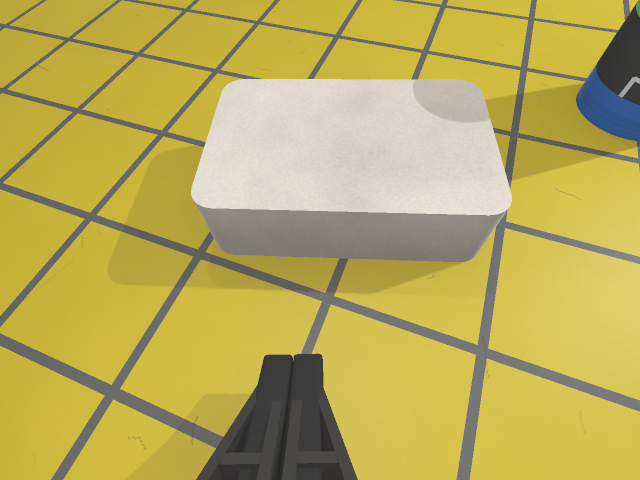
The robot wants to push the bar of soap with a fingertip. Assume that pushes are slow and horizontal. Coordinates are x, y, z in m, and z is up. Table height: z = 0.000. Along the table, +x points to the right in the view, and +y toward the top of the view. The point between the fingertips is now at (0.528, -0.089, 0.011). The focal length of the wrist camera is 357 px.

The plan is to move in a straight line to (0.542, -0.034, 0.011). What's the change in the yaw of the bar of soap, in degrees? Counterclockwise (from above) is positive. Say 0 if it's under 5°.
0
